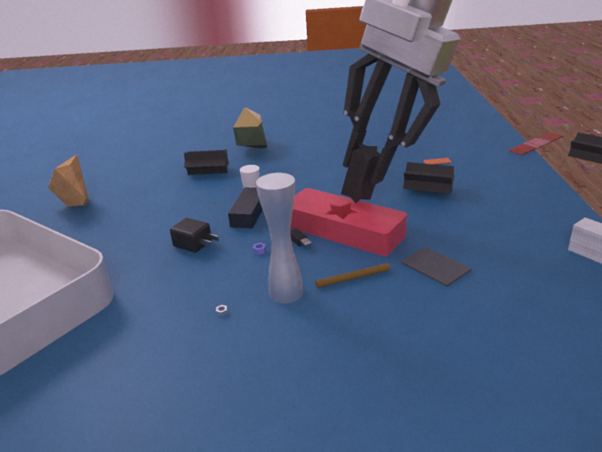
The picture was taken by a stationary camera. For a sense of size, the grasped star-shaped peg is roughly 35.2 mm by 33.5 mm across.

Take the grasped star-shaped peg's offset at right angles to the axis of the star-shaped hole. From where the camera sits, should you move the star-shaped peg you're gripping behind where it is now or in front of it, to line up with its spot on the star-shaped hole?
In front

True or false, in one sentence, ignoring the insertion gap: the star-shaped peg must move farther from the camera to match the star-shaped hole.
False, it must not move farther from the camera.

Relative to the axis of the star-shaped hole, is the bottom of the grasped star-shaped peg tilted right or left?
left

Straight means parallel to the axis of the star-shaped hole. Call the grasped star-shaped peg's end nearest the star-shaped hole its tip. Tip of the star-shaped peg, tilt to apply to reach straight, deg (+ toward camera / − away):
9°

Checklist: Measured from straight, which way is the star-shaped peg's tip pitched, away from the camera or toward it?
The tip is pitched 9° away from the camera.

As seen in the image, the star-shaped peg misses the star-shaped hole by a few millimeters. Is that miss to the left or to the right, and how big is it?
To the right, 16 mm

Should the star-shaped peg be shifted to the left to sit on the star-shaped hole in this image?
Yes

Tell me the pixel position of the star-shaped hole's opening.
(341, 210)

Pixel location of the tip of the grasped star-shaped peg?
(355, 194)

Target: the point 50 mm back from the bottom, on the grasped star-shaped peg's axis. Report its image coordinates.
(366, 157)

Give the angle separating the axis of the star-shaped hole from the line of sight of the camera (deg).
62°

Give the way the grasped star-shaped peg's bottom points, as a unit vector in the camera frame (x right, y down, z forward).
[-0.18, 0.76, 0.63]

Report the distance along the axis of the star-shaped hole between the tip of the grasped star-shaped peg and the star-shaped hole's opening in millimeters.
7 mm

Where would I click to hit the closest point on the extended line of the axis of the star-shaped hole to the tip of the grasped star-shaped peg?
(341, 204)

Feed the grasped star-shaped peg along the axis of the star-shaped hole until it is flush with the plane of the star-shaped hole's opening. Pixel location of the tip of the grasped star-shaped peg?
(355, 199)

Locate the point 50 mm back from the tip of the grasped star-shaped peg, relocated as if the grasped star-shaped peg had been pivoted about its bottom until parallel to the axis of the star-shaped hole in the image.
(354, 153)
